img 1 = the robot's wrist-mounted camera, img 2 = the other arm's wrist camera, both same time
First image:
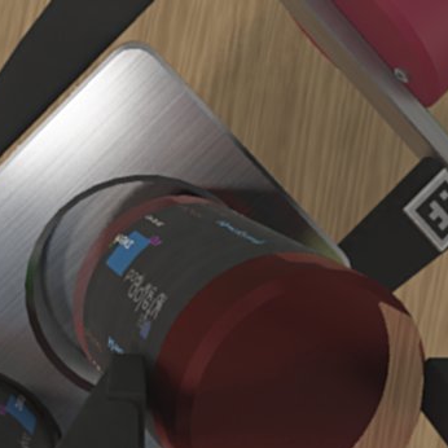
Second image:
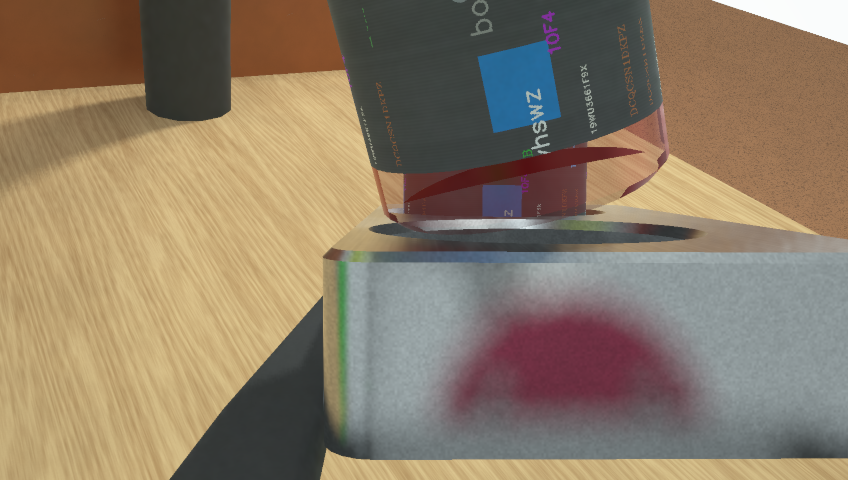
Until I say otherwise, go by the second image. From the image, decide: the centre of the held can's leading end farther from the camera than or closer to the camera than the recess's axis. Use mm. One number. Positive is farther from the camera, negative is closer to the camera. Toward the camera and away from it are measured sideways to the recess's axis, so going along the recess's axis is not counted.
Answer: -6.0

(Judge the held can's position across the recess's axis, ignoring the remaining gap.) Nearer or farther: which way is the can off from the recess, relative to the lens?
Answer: Nearer

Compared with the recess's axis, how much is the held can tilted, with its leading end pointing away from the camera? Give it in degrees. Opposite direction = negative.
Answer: 15
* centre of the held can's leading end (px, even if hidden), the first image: (169, 295)
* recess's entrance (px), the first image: (145, 294)
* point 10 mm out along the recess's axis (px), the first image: (145, 305)
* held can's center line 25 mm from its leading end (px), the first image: (209, 327)
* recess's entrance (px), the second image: (532, 228)
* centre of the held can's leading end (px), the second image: (523, 185)
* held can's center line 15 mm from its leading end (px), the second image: (506, 102)
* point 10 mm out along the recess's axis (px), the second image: (533, 174)
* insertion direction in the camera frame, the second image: [0.00, 1.00, 0.09]
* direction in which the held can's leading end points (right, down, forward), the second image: [0.23, 0.92, 0.30]
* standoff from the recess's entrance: 8.0 mm
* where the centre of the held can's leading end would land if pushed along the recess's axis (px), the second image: (522, 231)
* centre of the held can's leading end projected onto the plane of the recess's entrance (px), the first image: (168, 286)

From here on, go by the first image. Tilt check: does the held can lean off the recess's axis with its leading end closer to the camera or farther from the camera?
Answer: closer
